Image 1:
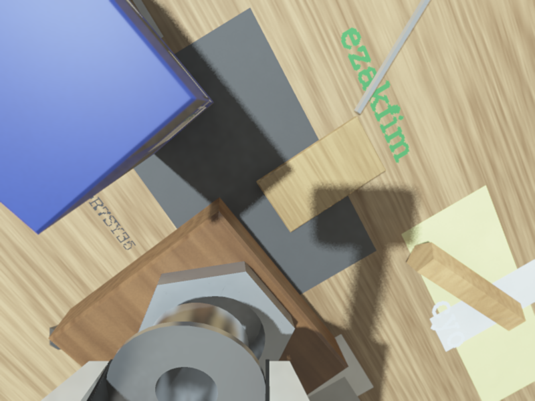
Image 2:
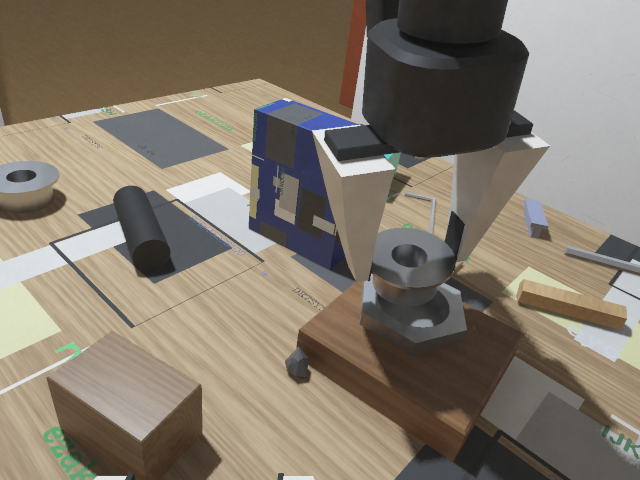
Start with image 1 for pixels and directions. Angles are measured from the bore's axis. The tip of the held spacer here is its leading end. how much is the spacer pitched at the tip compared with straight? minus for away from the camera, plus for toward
+3°
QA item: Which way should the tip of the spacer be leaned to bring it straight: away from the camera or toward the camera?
The tip should be leaned 3° away from the camera.
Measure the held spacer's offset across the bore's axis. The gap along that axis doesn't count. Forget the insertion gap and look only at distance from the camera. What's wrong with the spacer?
Too close to the camera.
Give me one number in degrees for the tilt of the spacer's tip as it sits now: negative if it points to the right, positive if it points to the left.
-7°
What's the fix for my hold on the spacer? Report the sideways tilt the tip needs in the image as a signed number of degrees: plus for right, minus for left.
-7°
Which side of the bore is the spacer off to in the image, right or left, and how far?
Left, 5.6 mm
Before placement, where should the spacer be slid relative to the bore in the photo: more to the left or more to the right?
It should be slid more to the right.
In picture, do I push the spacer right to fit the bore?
Yes
